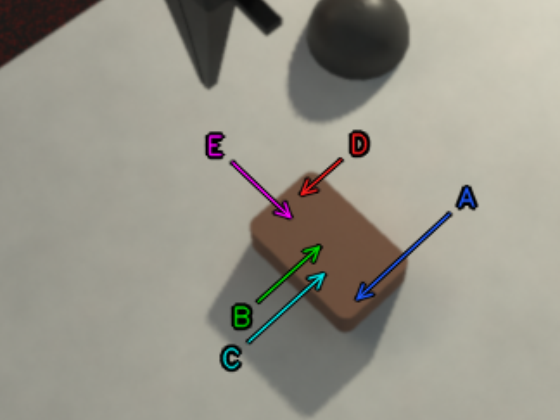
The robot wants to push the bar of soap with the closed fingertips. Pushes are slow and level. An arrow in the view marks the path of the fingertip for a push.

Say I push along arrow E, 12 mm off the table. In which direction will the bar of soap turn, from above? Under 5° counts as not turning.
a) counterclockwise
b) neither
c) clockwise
b
